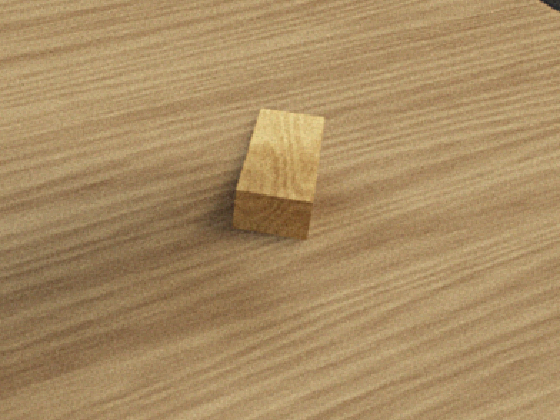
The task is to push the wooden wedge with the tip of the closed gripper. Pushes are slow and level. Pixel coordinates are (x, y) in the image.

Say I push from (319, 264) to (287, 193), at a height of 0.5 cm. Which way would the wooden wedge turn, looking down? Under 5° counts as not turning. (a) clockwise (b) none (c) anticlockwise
b
